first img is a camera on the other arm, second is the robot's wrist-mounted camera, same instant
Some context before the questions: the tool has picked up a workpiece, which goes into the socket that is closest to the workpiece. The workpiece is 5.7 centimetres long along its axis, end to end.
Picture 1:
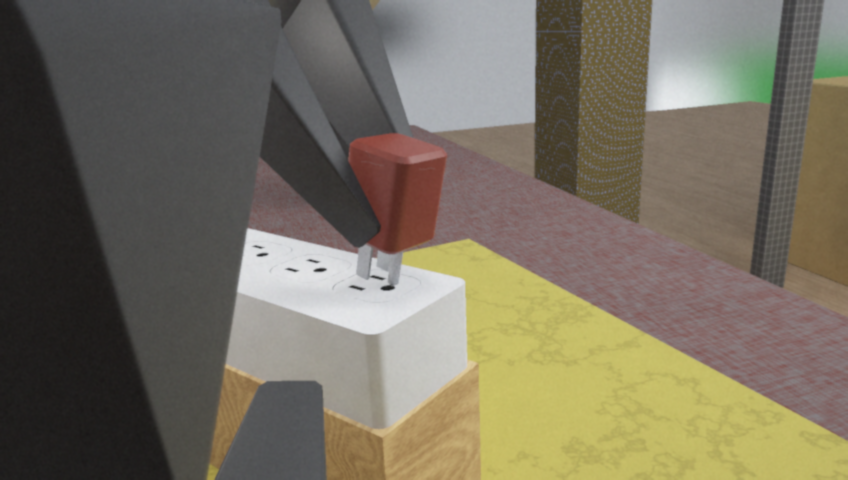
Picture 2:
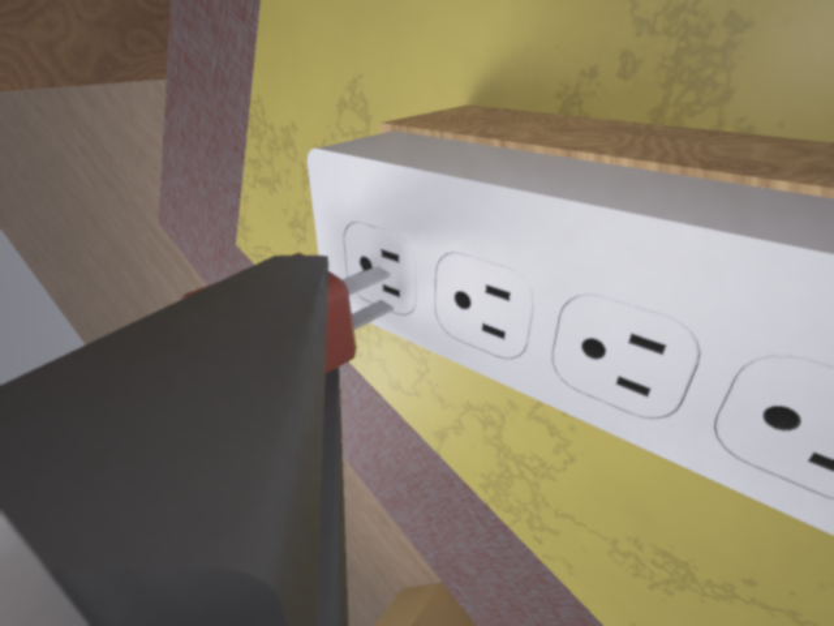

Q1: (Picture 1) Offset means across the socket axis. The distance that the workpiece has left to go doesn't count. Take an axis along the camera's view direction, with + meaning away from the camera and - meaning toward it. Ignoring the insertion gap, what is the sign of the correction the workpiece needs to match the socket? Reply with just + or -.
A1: -

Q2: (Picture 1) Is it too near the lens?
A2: No

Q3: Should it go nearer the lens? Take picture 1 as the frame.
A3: Yes

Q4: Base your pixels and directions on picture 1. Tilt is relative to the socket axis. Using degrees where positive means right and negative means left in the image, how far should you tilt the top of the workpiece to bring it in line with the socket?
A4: -10°

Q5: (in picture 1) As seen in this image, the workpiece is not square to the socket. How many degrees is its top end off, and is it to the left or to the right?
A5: 10 degrees, to the right

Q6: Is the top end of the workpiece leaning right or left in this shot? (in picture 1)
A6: Right.

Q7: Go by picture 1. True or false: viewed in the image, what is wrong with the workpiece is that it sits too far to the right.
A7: True

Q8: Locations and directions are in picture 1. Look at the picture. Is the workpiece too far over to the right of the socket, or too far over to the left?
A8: right

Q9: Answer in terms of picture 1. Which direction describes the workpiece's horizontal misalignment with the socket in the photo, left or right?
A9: Right

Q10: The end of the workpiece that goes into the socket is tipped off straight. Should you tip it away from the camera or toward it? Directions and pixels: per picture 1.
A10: toward

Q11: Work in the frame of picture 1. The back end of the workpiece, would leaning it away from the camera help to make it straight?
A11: Yes

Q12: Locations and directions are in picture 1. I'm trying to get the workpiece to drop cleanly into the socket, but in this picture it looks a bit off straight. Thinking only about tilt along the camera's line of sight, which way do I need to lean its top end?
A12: Away from the camera
